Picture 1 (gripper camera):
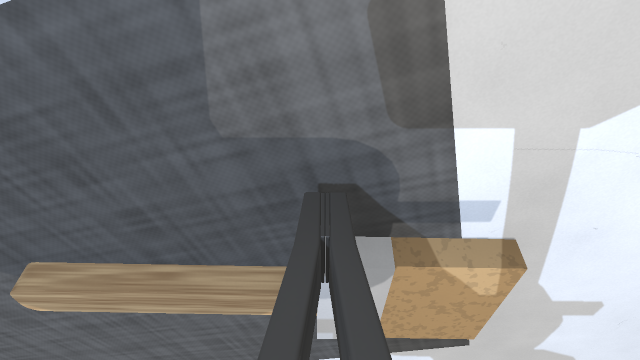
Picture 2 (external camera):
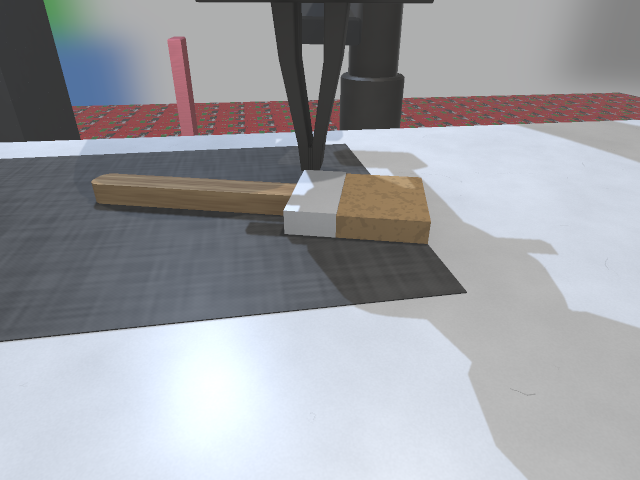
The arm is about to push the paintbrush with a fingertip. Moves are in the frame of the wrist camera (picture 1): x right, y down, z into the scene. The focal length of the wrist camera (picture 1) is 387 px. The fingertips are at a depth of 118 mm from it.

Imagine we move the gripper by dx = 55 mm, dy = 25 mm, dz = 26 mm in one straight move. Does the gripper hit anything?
Yes.
